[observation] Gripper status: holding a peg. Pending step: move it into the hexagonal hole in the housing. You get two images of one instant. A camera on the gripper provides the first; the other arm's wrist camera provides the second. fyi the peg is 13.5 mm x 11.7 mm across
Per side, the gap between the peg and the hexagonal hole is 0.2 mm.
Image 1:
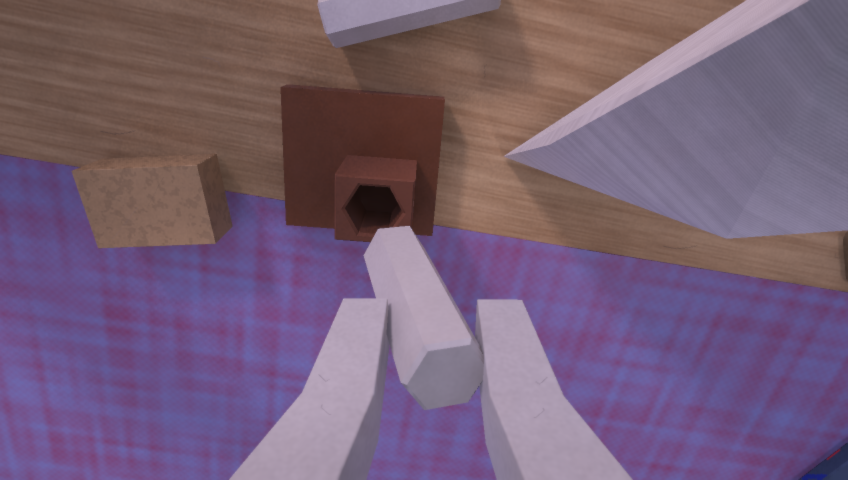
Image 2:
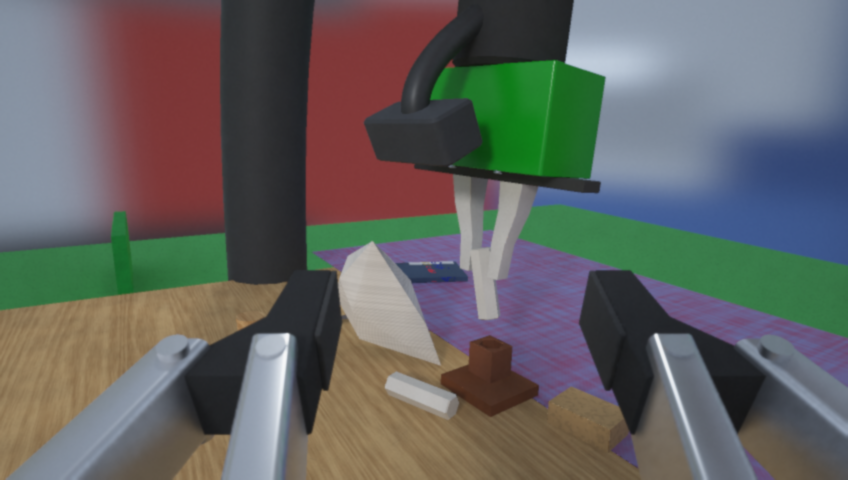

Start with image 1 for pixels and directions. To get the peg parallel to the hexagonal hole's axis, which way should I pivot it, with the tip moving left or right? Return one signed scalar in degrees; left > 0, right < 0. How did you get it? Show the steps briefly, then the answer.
Tip at [394, 250]
30 mm back along its center line: [427, 329]
If it were straight, that would be at [381, 329]
The difference has a component of 45.6 px right
At about 6.16 px/mm, that's 45.6 / 6.16 = 7.4 mm
Its tail end leans asin(7.4 / 30) = 14° that way, so its tip points left
=> -14

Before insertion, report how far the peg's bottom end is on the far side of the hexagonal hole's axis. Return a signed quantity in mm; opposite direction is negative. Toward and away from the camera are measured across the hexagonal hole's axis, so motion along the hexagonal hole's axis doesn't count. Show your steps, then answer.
Image 1: tip at [394, 250], hexagonal hole at [373, 211]
Image 2: tip at [489, 318], hexagonal hole at [490, 343]
Let g be the gap along the axis, d the offset away from image 1's camera, and s the offset to the right in image 1
s ≈ 6.5 mm
In image 1 it looks 6.9 mm out along the axis: 0.36 g + 0.93 d - 0.07 s = 6.9
In image 2 it looks 14.7 mm out along the axis: 0.91 g + 0.25 d + 0.33 s = 14.7
Solving: g = 13.0 mm, d = 2.9 mm
=> 2.9

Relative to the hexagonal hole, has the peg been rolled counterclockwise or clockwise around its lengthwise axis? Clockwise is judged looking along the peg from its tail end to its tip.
Counterclockwise
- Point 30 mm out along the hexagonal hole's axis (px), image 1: [356, 268]
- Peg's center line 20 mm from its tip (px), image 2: [485, 284]
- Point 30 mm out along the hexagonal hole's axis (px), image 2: [493, 294]
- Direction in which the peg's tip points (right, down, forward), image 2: [0.13, 0.99, 0.03]
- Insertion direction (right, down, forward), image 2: [-0.02, 0.97, 0.23]
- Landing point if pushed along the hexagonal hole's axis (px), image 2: [488, 338]
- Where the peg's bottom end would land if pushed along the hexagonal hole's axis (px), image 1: [397, 228]

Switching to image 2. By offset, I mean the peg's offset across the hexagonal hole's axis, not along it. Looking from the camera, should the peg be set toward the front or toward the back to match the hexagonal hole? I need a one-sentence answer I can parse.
It should be set toward the front.
